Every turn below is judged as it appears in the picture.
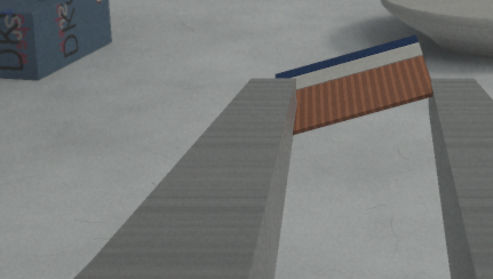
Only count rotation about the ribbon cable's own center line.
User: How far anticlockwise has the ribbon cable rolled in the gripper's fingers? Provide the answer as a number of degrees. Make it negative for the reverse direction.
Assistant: +15

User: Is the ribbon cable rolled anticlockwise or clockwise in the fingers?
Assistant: anticlockwise
